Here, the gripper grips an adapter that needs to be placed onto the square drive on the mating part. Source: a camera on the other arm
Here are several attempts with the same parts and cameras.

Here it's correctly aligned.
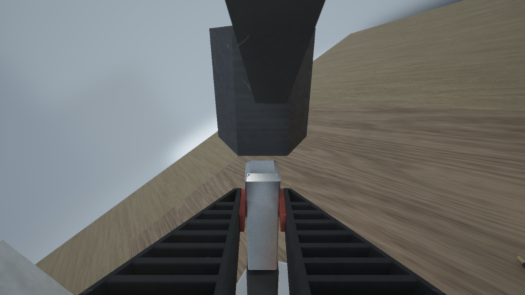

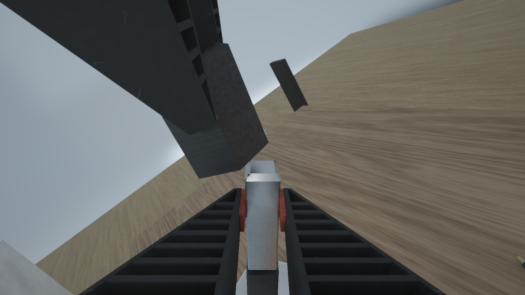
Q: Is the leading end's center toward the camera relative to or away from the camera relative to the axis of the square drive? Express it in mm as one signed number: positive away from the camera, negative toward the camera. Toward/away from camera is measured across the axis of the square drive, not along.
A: 2.3
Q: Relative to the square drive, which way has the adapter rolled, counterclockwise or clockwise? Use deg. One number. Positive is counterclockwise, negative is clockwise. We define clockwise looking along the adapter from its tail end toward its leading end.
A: -10
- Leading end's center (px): [229, 152]
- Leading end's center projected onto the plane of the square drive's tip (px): [230, 164]

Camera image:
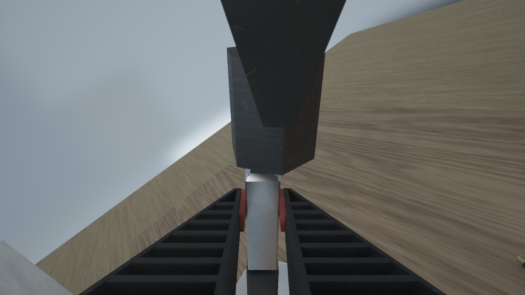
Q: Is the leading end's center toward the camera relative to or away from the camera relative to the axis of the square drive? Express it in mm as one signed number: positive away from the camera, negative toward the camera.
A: 0.2
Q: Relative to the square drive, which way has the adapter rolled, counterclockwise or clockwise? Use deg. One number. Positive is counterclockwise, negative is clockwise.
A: -19
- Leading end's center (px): [271, 152]
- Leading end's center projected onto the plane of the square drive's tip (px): [271, 166]

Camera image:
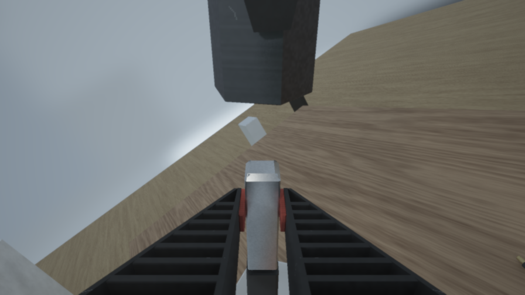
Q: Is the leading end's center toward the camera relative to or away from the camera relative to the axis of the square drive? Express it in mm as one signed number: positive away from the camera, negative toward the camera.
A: -2.6
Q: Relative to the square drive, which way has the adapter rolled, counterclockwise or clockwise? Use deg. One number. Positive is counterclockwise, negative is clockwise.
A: -12
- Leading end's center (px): [261, 89]
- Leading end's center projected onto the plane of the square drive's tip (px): [262, 170]
